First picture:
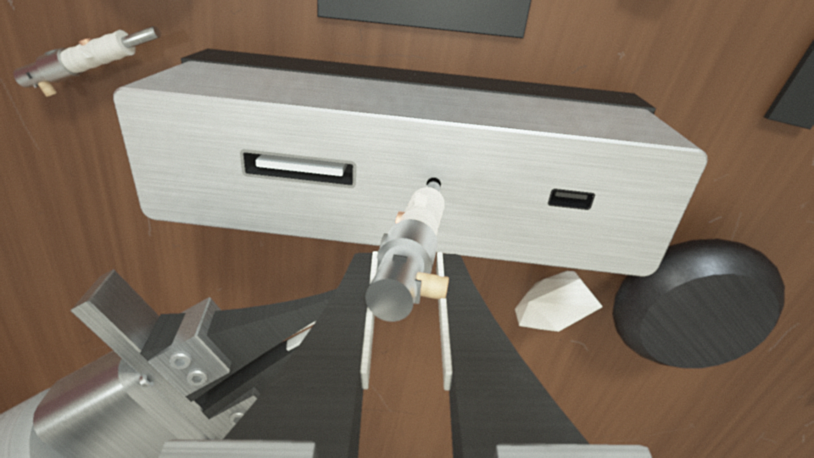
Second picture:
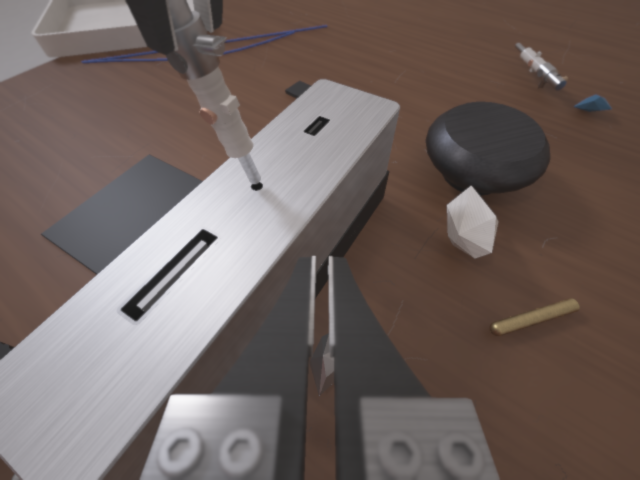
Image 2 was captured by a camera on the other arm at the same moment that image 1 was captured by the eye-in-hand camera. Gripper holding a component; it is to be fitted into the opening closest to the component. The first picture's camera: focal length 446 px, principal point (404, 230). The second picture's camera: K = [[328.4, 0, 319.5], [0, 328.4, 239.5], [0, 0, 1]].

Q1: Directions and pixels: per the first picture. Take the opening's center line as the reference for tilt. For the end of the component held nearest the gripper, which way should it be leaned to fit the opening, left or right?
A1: right
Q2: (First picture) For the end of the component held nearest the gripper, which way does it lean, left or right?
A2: left
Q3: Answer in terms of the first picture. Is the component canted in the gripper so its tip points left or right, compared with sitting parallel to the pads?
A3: right
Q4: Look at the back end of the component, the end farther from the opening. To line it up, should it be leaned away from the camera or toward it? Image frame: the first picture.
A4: Away
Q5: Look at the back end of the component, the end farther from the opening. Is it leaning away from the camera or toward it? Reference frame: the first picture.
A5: Toward it
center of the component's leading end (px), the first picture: (433, 188)
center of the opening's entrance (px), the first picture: (433, 184)
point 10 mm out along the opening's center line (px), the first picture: (432, 198)
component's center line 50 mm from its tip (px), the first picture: (406, 257)
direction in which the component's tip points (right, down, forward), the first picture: [0.17, -0.36, 0.92]
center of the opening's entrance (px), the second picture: (256, 186)
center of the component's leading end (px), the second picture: (255, 179)
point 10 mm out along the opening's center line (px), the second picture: (252, 166)
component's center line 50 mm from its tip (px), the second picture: (185, 37)
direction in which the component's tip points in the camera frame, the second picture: [0.19, 0.55, 0.81]
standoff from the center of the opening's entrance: 3.3 mm
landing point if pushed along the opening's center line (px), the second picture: (257, 186)
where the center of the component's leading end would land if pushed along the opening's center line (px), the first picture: (433, 184)
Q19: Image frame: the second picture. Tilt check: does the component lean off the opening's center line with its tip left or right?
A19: right
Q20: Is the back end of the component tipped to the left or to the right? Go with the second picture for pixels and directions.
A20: left
